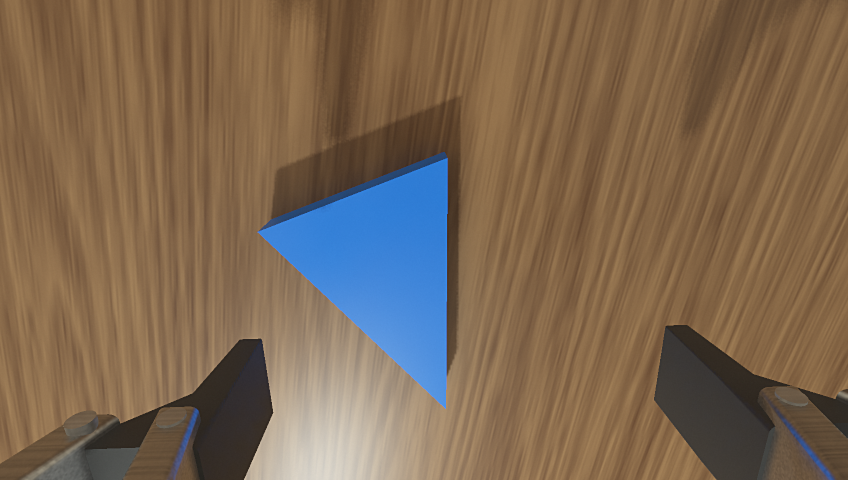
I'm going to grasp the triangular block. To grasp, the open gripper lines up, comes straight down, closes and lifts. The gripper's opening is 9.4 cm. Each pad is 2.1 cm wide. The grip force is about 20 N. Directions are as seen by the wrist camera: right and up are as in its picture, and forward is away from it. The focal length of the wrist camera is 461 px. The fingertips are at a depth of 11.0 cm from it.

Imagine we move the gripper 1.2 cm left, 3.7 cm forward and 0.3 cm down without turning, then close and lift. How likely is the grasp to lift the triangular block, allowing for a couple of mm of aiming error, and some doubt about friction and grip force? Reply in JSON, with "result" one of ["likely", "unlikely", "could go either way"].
{"result": "could go either way"}

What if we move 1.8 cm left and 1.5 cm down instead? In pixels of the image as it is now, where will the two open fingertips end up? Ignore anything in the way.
(193, 439) and (585, 426)

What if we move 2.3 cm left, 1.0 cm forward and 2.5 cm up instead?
(194, 269) and (552, 258)
